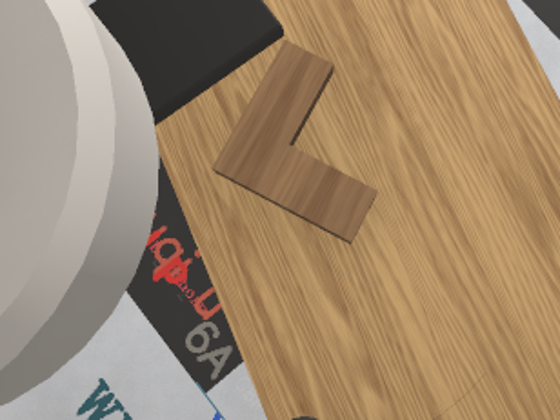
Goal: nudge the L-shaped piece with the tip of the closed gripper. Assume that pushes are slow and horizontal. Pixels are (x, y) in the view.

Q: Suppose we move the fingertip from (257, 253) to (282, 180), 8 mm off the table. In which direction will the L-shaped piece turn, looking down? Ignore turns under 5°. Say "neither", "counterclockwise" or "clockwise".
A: neither
